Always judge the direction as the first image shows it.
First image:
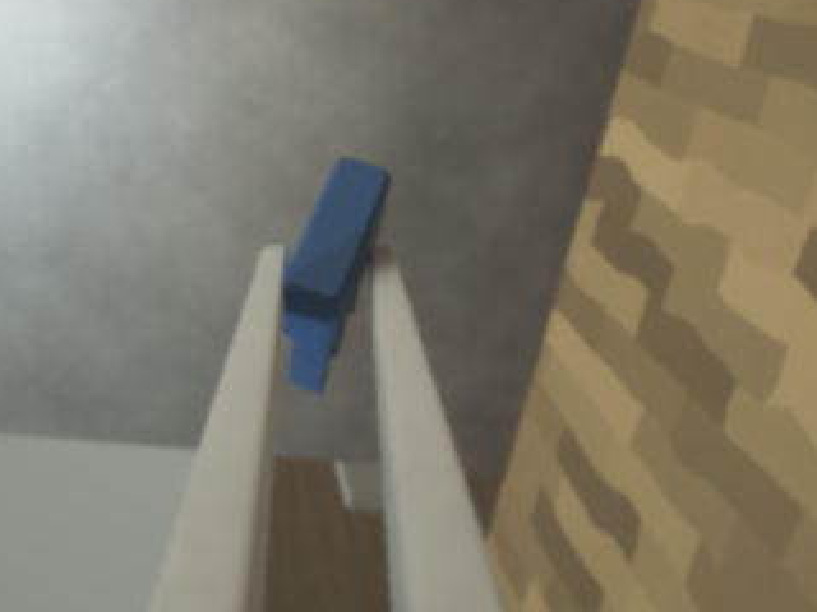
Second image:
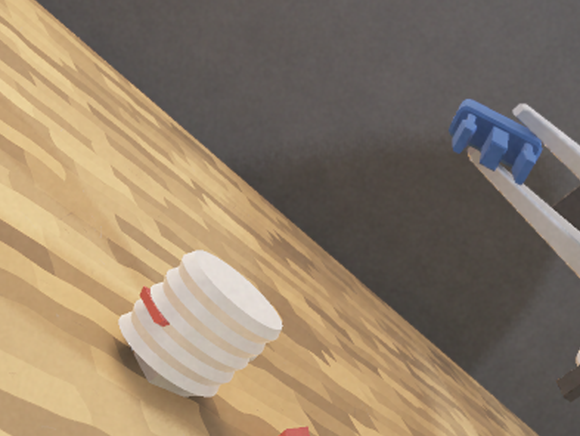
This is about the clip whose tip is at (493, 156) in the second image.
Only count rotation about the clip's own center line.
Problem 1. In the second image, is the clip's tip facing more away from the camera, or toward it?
toward
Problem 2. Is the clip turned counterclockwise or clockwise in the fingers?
clockwise
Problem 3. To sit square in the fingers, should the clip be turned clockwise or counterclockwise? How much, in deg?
20 deg counterclockwise
